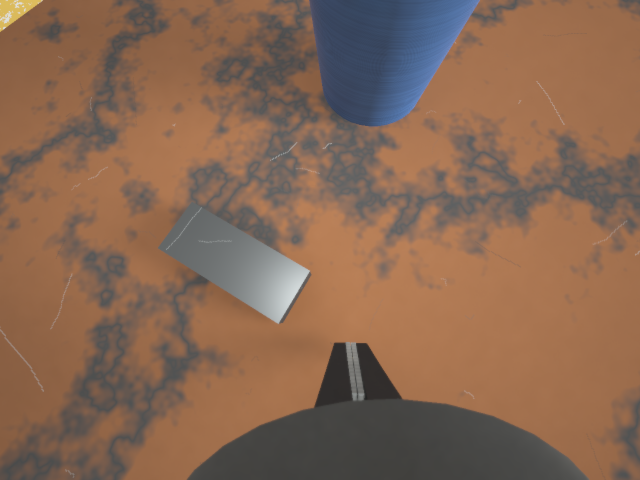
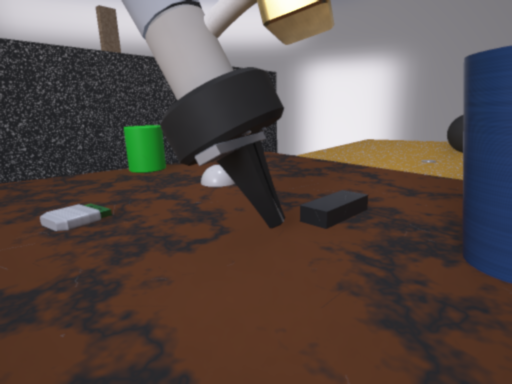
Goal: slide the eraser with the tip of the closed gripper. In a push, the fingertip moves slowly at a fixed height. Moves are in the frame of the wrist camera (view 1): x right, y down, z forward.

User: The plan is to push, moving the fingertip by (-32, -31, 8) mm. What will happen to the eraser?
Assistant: It slides, and turns counterclockwise by about 10° (seen from above).
